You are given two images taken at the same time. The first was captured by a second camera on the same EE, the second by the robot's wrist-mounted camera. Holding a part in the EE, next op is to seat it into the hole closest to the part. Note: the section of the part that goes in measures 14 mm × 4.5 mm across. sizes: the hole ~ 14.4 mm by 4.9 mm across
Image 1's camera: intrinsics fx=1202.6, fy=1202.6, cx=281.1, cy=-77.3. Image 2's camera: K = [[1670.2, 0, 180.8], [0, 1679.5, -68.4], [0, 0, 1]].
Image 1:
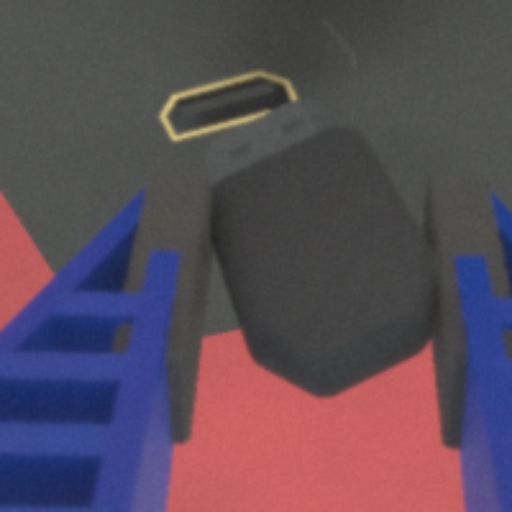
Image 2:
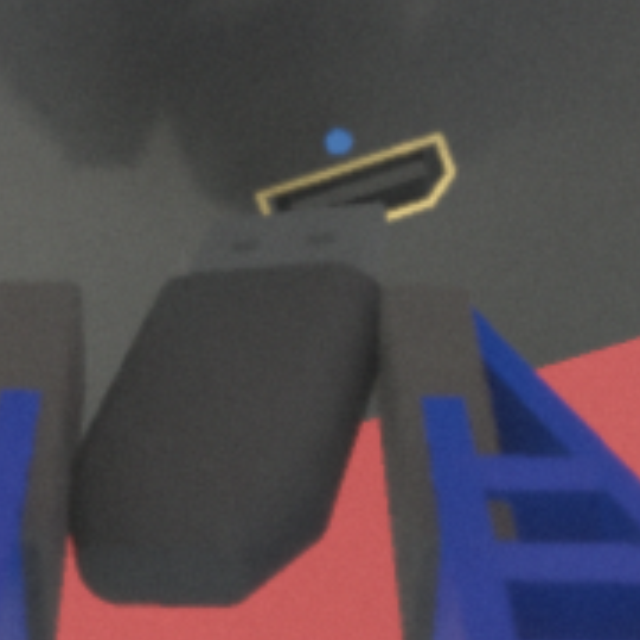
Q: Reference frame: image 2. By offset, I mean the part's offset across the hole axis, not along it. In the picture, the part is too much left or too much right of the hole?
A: Too much left
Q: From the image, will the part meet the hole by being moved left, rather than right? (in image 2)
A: No
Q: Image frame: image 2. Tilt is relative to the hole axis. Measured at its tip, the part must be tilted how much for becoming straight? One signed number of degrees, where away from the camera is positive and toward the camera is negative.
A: +3°
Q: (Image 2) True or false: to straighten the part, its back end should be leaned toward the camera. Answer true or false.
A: true
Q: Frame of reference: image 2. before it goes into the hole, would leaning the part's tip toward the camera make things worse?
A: yes
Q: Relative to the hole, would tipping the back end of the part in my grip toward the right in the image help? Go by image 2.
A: Yes
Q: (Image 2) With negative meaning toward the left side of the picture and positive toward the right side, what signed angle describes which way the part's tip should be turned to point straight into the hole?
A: -19°
